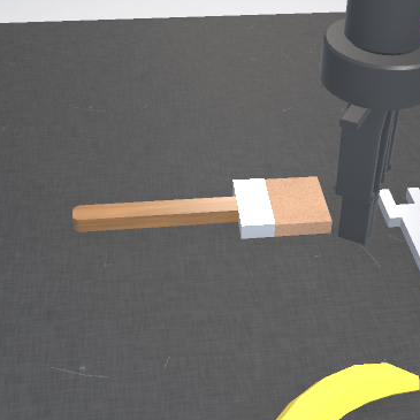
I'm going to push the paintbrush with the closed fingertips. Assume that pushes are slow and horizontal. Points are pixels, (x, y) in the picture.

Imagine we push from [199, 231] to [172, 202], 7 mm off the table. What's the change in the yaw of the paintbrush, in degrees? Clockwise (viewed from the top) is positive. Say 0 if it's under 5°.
20
